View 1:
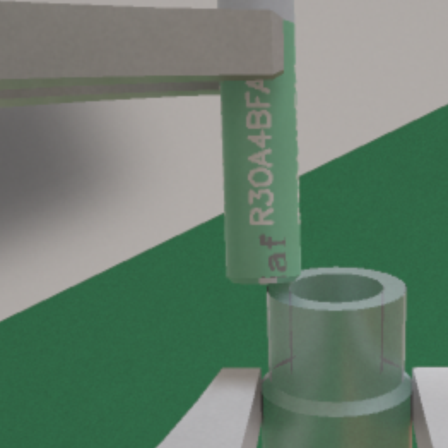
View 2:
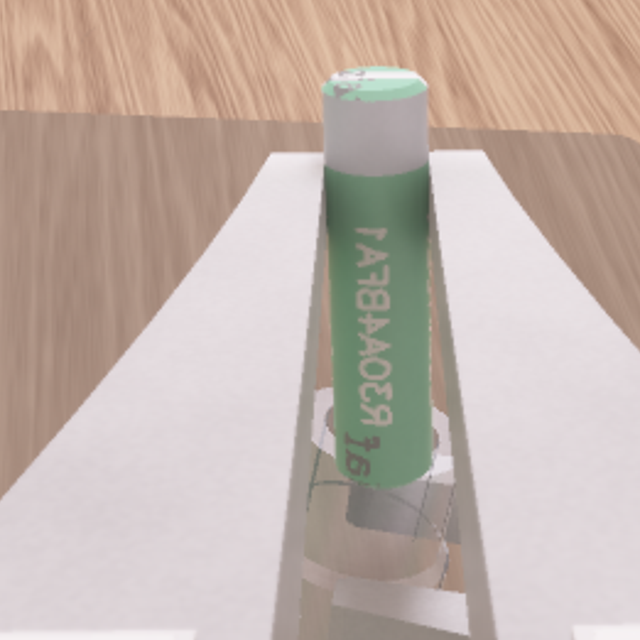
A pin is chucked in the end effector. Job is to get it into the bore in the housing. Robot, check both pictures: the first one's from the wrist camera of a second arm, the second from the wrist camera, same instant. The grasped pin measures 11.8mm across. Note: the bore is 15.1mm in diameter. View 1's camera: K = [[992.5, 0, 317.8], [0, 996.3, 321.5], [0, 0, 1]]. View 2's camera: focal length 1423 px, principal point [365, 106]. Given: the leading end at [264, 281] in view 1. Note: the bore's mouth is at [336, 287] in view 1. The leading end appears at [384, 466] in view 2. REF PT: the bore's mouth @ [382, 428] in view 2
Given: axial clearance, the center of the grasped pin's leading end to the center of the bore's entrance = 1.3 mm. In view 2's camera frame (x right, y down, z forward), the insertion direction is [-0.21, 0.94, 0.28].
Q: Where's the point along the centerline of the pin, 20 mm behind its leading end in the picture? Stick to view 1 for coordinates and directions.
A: [260, 153]
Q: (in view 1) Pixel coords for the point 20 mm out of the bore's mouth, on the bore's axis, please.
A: [335, 162]
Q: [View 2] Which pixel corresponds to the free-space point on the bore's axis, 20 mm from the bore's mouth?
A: [415, 288]
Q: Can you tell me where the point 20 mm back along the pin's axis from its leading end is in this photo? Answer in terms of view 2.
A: [380, 315]
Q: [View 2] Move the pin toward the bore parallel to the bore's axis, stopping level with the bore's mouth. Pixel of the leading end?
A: [382, 475]
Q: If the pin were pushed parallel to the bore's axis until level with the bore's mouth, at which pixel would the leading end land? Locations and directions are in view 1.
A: [264, 288]
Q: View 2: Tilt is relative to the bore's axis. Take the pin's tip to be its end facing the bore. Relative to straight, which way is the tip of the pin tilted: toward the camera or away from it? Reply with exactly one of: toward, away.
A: away
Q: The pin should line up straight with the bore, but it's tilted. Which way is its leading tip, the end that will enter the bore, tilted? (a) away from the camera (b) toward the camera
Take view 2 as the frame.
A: a
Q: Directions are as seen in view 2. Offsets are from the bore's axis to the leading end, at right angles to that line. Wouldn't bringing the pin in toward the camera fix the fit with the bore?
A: No
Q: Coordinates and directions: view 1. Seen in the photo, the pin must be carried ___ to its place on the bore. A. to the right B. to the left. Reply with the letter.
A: A
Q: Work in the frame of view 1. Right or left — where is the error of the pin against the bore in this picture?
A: Left
